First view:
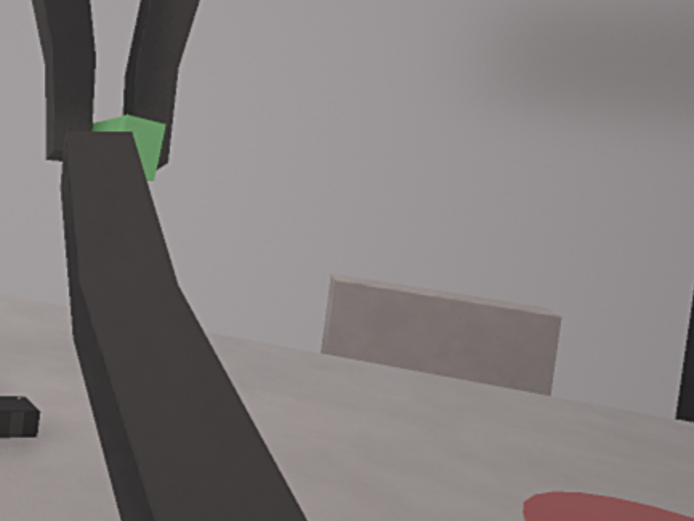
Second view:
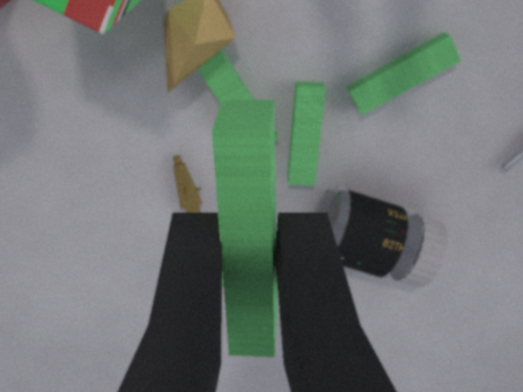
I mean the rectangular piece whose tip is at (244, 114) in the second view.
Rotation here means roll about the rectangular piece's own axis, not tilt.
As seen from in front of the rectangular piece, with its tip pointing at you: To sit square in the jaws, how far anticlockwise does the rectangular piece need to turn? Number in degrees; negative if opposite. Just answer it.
7
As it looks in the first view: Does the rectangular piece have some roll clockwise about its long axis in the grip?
yes
